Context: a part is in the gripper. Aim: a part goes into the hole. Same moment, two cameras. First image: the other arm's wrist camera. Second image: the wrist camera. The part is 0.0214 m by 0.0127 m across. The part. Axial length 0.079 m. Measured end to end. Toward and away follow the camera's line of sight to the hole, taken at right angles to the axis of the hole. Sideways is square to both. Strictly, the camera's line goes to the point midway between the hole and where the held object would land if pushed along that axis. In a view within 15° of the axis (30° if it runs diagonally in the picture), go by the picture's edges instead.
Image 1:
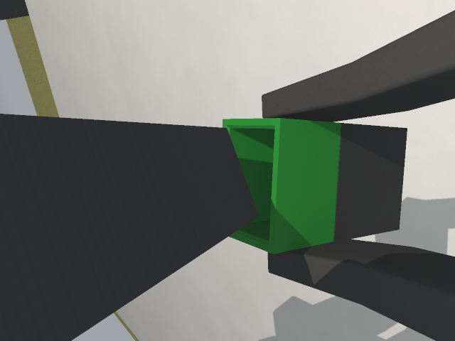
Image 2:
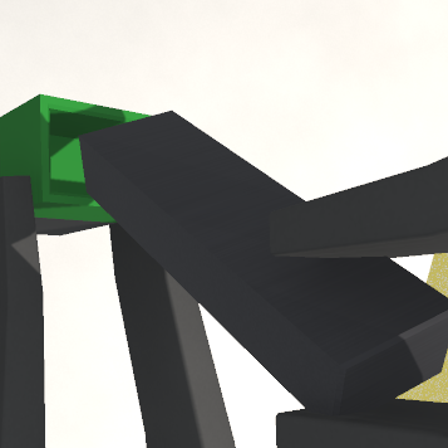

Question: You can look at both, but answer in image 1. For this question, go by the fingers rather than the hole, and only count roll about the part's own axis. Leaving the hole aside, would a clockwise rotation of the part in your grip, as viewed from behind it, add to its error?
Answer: No

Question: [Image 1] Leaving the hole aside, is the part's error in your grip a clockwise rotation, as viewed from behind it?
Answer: No

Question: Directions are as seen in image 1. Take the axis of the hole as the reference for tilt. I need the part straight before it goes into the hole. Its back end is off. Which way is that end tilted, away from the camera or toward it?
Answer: Toward the camera.

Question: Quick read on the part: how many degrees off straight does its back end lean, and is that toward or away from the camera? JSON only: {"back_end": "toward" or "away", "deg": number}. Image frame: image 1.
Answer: {"back_end": "toward", "deg": 33.0}

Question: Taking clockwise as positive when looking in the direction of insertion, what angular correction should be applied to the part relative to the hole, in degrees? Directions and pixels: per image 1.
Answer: 23.4°

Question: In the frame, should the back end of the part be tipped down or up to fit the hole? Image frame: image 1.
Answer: up

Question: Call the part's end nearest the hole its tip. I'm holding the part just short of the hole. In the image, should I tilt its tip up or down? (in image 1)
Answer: Down

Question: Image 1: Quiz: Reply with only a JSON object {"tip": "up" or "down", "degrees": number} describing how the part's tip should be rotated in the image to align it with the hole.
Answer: {"tip": "down", "degrees": 5.0}
